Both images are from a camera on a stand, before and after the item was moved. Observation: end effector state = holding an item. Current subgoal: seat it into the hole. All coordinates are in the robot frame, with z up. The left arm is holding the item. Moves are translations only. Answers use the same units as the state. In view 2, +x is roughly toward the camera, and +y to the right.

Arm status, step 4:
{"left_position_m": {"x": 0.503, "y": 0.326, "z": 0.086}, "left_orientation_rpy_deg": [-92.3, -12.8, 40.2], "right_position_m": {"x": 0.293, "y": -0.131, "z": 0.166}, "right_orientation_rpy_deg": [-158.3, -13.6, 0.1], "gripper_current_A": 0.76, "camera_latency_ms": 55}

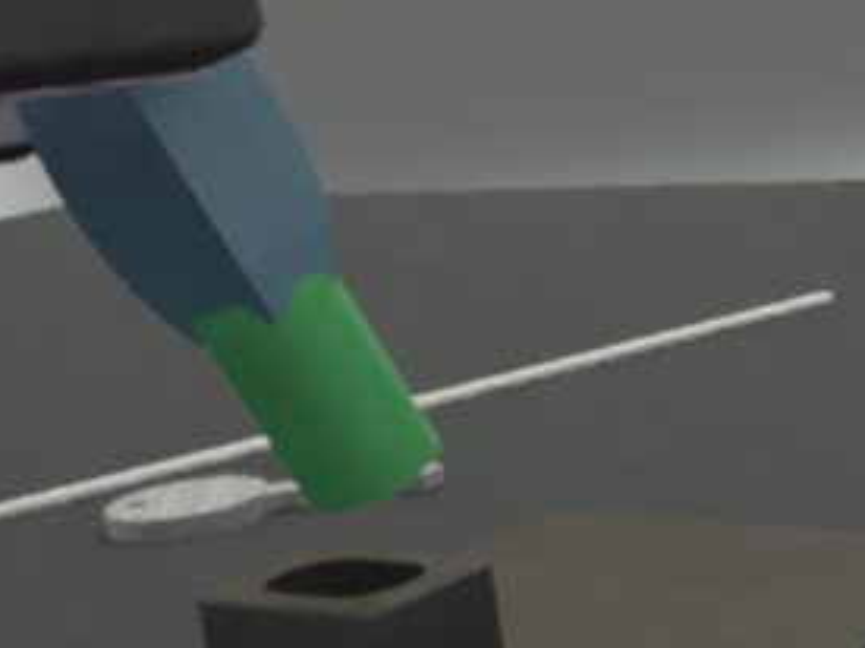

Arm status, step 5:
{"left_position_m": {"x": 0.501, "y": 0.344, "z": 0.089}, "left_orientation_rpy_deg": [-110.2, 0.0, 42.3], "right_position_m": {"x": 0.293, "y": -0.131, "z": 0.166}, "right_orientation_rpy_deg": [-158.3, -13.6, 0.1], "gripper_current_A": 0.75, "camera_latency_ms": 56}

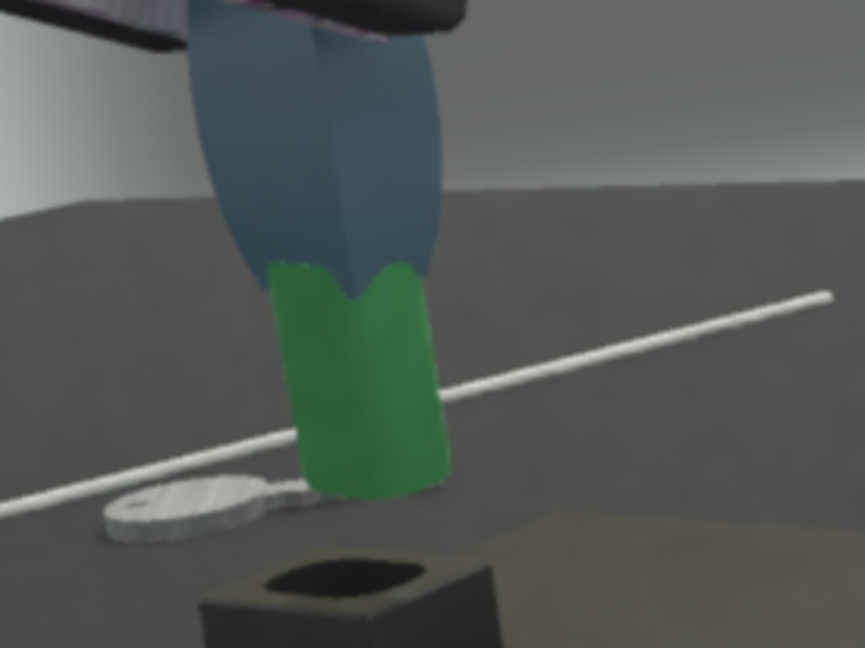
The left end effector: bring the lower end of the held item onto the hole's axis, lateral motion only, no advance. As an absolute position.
{"x": 0.497, "y": 0.339, "z": 0.089}
